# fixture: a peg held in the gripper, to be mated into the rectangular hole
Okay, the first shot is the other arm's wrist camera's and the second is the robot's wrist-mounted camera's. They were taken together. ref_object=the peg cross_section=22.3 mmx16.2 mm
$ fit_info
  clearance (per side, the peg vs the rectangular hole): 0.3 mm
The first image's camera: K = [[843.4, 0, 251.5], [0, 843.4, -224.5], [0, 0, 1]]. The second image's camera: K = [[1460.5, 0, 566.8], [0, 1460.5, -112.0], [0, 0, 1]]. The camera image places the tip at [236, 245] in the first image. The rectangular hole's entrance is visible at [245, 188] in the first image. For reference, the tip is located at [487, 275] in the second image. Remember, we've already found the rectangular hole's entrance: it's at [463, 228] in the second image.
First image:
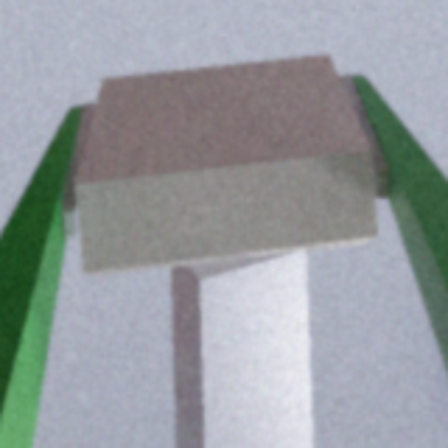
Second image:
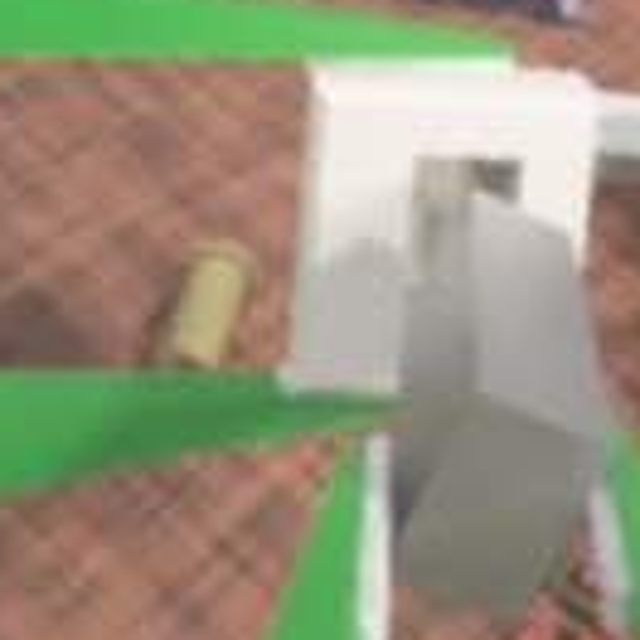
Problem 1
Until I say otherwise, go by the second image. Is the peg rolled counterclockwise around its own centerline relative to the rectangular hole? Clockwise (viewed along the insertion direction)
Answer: No

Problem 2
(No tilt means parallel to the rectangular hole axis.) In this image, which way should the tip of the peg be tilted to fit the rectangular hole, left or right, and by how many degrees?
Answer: Left, 6 degrees

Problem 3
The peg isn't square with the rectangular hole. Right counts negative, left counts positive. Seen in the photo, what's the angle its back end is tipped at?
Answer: 6°

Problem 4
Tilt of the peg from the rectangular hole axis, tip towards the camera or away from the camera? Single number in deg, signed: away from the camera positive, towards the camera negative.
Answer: -1

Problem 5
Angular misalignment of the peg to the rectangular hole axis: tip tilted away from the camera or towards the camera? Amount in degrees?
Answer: Towards, 1°

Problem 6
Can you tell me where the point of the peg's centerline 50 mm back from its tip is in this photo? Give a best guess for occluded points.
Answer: [496, 465]

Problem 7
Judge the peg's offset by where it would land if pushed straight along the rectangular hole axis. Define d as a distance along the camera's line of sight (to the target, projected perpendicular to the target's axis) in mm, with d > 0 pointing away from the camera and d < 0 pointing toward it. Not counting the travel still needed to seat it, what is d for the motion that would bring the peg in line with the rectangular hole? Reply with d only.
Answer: -3.3

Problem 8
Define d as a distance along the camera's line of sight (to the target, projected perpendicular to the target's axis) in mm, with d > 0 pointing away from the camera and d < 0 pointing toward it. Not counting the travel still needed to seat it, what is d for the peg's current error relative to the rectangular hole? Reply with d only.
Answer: 3.3

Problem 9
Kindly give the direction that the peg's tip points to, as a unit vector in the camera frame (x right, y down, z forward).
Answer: [-0.08, -0.16, 0.98]

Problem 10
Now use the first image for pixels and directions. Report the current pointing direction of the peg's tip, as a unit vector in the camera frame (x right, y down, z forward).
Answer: [-0.03, -1.00, 0.04]

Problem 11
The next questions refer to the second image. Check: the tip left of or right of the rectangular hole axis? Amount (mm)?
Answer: Right, 1.5 mm

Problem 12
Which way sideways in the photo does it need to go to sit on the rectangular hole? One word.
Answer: left

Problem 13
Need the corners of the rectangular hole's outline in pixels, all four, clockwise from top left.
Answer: [414, 153], [523, 158], [510, 302], [402, 299]

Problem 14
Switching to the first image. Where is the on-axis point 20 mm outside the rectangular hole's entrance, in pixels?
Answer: [253, 287]

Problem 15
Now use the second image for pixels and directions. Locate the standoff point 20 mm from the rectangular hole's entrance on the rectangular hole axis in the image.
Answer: [476, 277]

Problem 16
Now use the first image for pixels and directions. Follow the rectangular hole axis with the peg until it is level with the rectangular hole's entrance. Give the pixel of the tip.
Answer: [231, 183]

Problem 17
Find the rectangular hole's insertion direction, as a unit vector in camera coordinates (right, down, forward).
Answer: [-0.08, -1.00, -0.05]

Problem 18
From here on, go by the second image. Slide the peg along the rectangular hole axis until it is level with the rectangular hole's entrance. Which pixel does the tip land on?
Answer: [478, 245]

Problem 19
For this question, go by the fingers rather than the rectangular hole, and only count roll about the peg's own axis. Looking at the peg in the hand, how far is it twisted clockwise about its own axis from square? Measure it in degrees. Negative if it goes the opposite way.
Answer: +31

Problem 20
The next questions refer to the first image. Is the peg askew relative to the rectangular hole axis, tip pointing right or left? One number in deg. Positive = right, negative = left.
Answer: +3

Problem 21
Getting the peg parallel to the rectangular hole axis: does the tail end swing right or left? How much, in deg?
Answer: Right, 3°

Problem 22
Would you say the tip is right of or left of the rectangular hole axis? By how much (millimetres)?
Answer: Left, 2.6 mm

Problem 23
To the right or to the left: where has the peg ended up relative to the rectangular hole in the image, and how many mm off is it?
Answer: To the left, 2.6 mm
